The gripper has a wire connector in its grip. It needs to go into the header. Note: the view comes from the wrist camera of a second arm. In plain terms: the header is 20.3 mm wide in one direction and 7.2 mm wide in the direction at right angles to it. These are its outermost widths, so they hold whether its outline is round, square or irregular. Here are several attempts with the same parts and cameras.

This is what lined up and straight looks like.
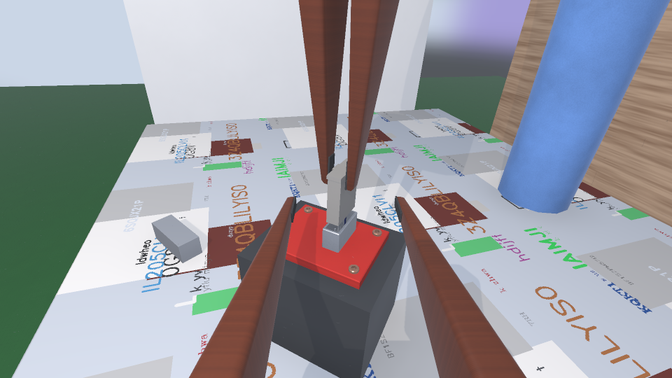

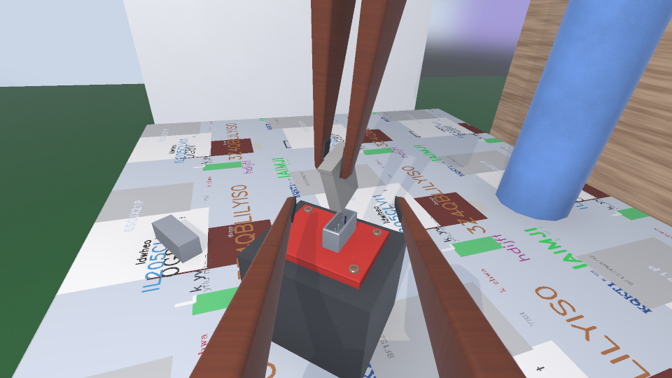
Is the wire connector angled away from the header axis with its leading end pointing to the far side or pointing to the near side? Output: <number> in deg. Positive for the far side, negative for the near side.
11
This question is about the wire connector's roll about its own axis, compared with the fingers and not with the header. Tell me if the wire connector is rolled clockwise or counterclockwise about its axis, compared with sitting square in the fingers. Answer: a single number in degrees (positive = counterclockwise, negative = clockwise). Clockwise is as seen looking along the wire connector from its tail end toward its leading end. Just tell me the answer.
2
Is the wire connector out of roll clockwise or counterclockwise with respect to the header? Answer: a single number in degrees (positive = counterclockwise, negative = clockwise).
-1
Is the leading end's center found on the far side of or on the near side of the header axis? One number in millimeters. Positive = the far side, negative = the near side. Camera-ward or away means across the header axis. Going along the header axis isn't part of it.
3.1

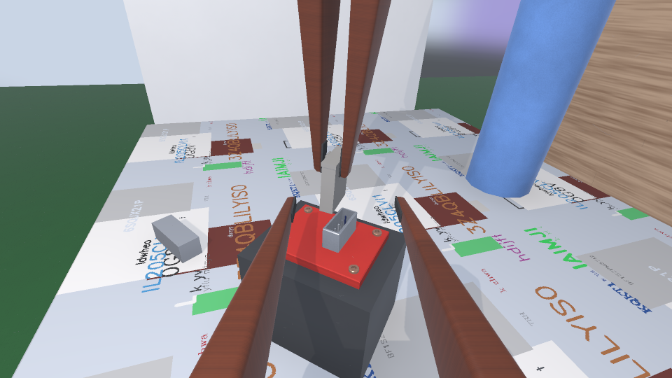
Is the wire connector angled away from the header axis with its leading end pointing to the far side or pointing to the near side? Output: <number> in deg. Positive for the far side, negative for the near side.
1
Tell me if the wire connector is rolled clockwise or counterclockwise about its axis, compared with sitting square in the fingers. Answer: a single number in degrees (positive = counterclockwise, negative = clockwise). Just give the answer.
0
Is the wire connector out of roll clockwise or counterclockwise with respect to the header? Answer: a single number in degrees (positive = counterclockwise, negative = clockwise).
7
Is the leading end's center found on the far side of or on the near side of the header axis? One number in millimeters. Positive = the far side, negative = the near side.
2.1

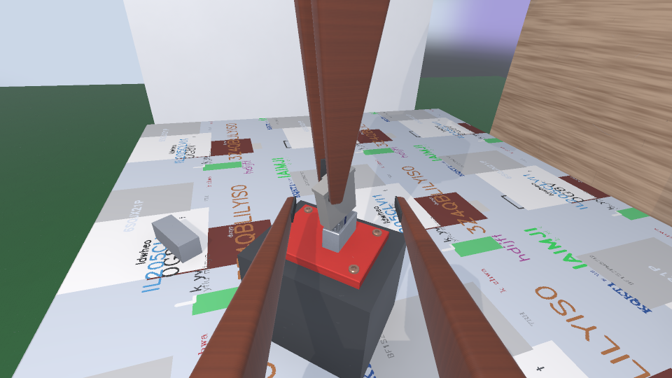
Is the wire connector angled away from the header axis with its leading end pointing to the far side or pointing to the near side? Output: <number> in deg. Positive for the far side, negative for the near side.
17
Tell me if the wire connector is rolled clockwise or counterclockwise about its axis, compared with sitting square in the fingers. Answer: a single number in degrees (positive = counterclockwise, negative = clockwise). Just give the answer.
27
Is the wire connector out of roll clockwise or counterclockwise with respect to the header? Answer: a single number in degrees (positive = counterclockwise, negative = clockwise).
-15
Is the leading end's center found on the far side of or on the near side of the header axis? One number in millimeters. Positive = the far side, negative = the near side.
-2.7

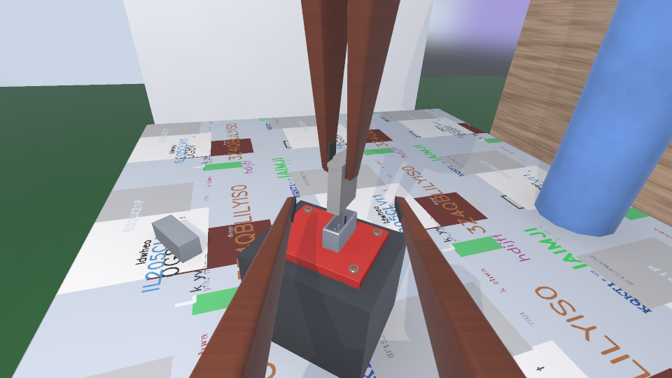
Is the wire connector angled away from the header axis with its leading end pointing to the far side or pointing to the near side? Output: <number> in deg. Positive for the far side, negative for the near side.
0
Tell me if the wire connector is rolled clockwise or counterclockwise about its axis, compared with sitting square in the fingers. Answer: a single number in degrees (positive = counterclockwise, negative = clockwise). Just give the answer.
9
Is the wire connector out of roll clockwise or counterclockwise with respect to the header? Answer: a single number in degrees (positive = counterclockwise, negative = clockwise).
0
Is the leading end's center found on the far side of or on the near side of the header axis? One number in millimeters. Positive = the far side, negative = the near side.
0.0

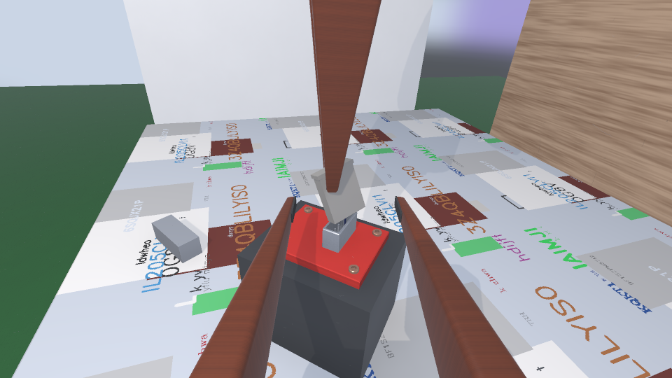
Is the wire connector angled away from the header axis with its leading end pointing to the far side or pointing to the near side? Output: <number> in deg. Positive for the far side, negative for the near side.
-8
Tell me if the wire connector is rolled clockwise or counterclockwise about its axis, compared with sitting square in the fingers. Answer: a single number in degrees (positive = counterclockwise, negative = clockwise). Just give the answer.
29
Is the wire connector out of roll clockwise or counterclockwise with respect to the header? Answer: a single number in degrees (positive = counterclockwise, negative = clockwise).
-29
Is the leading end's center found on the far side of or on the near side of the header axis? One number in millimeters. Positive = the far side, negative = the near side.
1.3

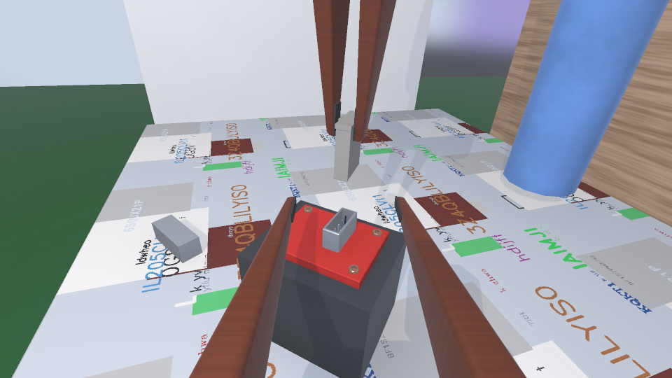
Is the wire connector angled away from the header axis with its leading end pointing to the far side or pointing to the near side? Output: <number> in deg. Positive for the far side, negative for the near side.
0
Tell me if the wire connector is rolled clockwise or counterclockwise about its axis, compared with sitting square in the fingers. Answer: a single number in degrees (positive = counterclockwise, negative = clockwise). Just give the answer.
7
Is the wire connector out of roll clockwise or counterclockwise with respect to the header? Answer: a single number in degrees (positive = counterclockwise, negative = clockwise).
7
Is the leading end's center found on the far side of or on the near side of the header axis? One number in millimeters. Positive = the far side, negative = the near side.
3.6

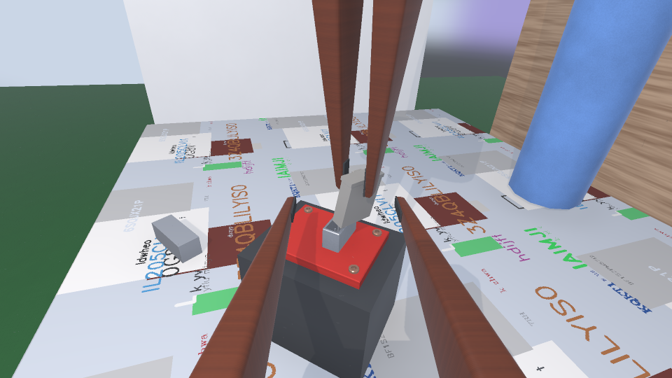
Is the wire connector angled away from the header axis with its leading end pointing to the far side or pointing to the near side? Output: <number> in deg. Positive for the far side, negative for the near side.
4
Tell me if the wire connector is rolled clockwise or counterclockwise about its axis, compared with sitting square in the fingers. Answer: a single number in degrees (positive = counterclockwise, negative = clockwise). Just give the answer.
-23
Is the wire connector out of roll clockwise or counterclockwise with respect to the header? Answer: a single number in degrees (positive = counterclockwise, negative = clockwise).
-23
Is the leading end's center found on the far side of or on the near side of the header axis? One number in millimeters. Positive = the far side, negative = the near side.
-3.3
